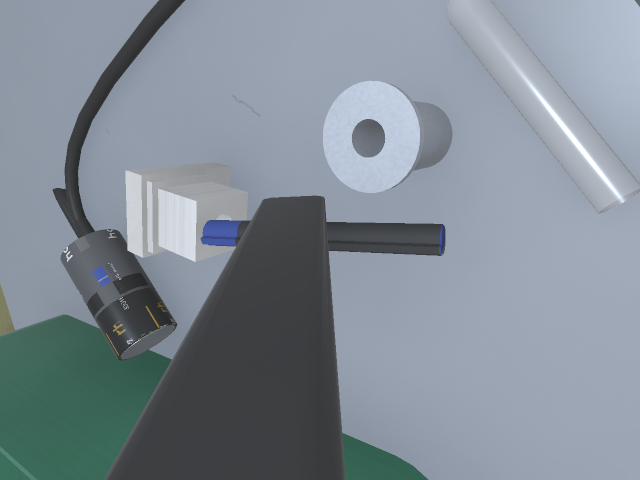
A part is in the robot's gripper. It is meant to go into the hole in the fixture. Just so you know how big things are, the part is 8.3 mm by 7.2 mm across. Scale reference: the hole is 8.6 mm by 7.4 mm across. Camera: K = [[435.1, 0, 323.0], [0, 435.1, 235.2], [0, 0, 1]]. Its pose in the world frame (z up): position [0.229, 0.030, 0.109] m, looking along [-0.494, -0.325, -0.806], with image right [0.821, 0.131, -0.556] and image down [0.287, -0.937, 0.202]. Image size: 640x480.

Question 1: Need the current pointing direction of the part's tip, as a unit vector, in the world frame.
[-0.96, -0.22, 0.19]

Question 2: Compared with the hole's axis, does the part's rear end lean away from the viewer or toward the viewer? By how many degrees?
5° away

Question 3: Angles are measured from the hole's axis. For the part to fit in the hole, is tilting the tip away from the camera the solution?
Yes

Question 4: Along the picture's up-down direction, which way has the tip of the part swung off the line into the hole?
Downward

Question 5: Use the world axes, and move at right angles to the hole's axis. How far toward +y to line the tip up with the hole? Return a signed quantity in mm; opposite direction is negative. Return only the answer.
-0.2

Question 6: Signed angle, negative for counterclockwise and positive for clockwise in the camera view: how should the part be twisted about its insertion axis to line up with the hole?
16°

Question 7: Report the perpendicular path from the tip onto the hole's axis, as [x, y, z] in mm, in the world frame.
[0.0, -0.2, -7.6]

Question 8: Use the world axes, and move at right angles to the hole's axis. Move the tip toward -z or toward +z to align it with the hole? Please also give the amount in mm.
7.6 mm -z

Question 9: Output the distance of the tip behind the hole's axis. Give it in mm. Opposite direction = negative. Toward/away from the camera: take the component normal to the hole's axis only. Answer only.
-6.9

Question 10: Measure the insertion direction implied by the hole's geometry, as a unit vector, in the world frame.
[-1.00, -0.02, 0.00]
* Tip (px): (210, 232)
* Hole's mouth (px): (222, 225)
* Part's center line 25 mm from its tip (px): (289, 235)
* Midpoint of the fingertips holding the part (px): (296, 222)
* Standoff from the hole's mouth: 2.9 mm
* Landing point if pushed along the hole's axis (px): (203, 230)
